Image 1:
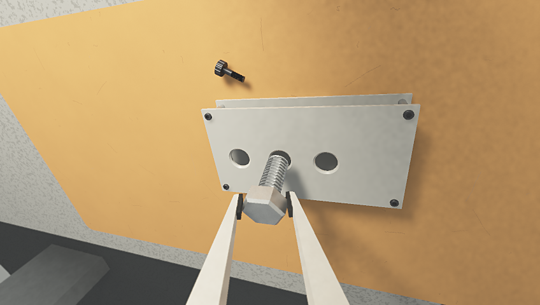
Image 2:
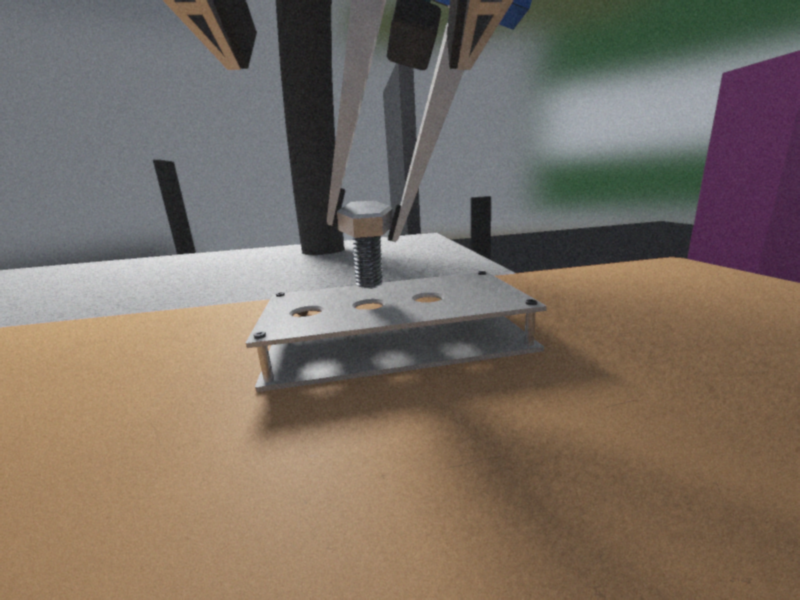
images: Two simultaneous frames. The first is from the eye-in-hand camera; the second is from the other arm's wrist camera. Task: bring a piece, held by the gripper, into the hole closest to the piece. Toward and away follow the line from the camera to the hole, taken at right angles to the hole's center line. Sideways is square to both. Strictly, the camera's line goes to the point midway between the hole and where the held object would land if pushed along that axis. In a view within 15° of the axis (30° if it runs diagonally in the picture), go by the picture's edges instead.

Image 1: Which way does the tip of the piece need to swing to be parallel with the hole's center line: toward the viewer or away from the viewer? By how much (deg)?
away, 11°
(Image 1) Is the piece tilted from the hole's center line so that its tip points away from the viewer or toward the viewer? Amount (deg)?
toward, 11°
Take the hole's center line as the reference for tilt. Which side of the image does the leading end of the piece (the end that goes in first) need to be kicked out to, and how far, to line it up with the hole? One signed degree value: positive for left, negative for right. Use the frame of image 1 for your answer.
-7°
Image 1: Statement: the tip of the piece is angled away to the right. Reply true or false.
false
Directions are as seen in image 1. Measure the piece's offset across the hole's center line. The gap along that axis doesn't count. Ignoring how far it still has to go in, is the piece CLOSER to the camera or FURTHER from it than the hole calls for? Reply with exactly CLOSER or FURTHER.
CLOSER
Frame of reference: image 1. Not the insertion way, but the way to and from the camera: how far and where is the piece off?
6 mm too close to the camera
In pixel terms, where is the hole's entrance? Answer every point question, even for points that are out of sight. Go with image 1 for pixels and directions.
(280, 160)
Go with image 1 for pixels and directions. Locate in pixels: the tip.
(278, 162)
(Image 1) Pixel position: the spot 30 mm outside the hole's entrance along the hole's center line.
(268, 183)
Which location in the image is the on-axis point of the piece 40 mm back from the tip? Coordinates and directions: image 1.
(263, 208)
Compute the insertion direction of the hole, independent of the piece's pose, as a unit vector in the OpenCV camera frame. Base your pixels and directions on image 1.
[0.30, -0.48, 0.82]
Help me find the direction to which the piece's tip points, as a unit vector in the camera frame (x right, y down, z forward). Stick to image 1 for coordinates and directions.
[0.25, -0.67, 0.70]
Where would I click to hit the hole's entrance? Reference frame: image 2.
(368, 303)
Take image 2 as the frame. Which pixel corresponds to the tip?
(369, 282)
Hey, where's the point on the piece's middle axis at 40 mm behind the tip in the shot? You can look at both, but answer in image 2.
(365, 215)
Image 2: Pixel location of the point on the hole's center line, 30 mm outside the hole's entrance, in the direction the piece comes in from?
(363, 252)
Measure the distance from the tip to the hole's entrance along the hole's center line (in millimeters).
11 mm
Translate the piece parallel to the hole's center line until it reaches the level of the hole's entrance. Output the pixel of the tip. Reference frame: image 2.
(371, 300)
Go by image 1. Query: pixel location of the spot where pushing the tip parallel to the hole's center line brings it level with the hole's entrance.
(281, 155)
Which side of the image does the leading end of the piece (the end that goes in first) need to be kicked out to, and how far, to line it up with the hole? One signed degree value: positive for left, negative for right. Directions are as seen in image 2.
-2°
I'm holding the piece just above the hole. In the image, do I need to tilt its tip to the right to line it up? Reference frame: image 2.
Yes
